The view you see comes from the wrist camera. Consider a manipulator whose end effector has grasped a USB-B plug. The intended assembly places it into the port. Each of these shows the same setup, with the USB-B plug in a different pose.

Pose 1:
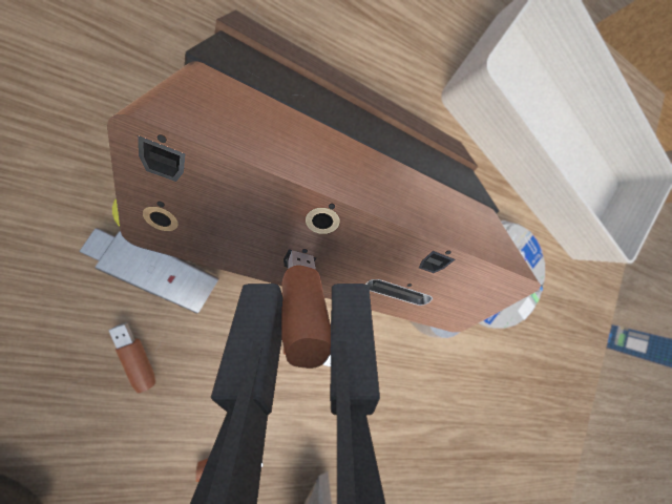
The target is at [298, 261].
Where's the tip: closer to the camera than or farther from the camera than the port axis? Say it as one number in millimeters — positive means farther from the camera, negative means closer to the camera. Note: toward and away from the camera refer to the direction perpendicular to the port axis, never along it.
-2
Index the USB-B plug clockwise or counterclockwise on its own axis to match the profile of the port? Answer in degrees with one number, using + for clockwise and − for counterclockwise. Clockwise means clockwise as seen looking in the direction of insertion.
2
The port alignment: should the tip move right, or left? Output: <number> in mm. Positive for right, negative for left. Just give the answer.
0
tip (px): [299, 261]
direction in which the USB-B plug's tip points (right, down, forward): [-0.17, -0.46, 0.87]

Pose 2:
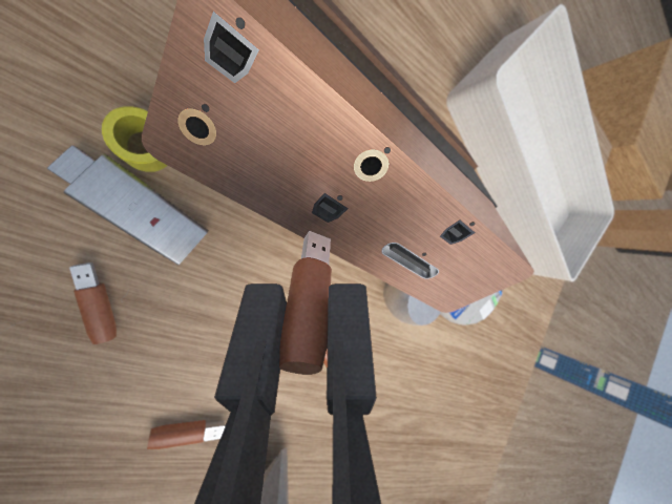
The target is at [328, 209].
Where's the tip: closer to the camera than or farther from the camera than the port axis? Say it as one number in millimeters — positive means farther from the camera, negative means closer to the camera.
5
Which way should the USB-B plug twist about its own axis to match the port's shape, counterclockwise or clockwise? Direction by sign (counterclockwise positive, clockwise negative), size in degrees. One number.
-10
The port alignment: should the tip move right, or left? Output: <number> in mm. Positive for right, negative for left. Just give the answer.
4
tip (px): [315, 240]
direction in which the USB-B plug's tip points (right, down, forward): [0.03, -0.76, 0.65]

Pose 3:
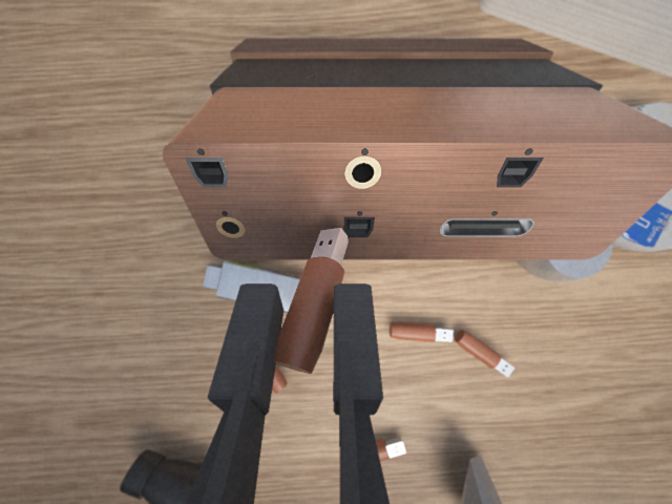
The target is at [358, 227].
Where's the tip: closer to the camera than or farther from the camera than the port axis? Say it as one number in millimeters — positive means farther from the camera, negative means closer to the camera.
-4
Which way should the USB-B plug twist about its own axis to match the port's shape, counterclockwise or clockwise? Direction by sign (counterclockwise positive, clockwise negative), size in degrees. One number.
-30
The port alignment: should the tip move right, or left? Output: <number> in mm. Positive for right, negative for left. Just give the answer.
8
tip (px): [336, 235]
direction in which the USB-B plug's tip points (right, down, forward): [0.27, -0.83, 0.50]

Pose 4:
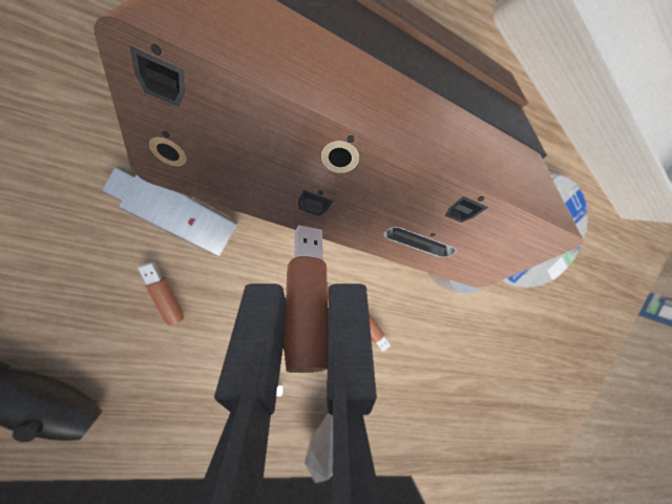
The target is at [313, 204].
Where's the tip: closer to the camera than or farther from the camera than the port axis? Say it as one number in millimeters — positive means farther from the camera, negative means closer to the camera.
2
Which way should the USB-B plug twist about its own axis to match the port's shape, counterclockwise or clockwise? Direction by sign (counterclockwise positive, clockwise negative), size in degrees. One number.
-1
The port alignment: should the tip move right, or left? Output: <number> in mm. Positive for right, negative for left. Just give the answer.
1
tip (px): [307, 233]
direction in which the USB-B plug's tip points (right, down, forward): [-0.05, -0.86, 0.51]

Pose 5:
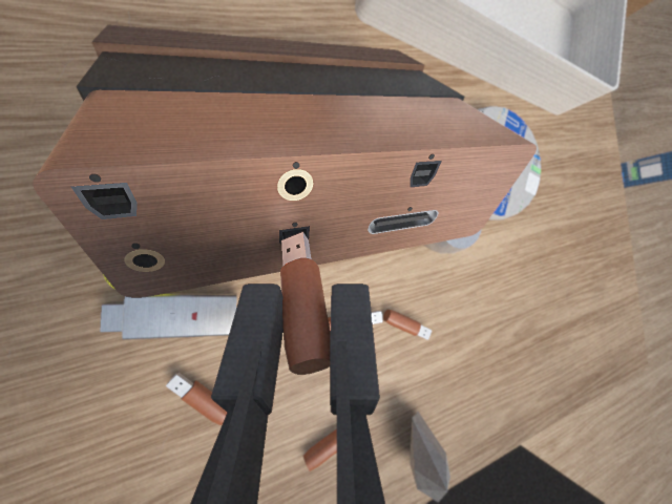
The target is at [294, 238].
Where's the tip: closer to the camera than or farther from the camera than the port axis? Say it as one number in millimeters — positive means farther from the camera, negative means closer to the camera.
-2
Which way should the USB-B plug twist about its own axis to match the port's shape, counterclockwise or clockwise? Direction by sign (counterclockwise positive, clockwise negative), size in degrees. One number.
-28
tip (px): [297, 242]
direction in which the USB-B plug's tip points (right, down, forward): [-0.17, -0.74, 0.65]

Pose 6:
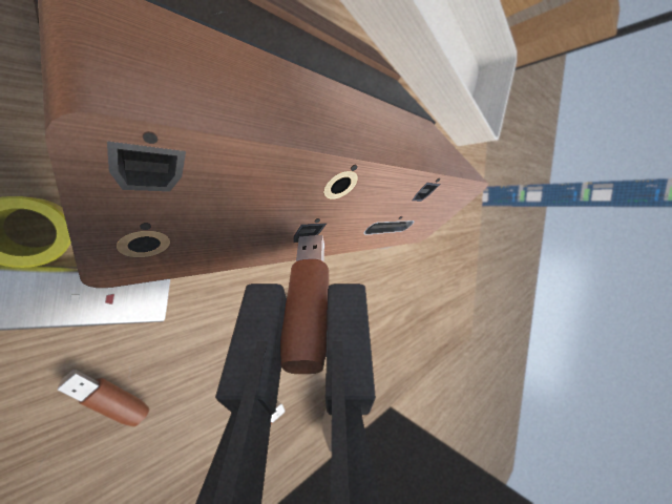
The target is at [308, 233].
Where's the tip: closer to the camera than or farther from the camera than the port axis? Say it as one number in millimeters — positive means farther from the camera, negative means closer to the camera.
3
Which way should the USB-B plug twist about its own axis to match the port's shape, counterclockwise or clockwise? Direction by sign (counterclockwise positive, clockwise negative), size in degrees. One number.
-36
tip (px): [312, 242]
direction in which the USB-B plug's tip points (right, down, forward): [0.00, -0.73, 0.68]

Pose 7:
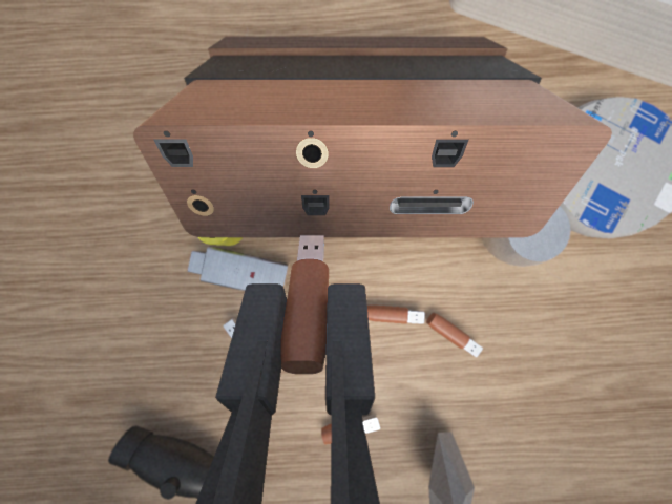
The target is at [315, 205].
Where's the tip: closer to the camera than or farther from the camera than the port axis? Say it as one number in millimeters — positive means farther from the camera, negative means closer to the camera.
0
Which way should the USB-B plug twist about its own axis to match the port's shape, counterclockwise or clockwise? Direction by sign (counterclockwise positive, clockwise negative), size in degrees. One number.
0
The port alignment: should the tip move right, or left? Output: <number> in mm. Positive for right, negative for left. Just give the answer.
0
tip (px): [312, 242]
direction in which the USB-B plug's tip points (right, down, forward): [0.00, -0.73, 0.68]

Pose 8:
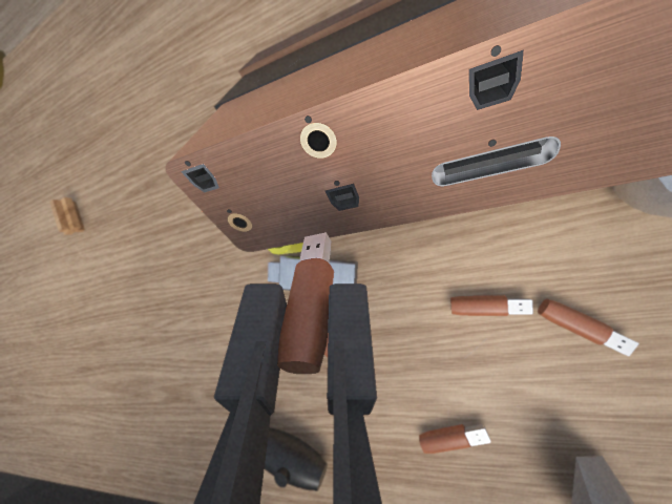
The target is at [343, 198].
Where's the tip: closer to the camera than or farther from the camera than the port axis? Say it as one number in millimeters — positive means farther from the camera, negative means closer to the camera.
9
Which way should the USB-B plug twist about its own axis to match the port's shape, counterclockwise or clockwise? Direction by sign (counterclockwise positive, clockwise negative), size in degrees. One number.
1
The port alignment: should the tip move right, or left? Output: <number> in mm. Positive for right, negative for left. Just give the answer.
6
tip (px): [319, 241]
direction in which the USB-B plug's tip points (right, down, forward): [0.08, -0.75, 0.65]
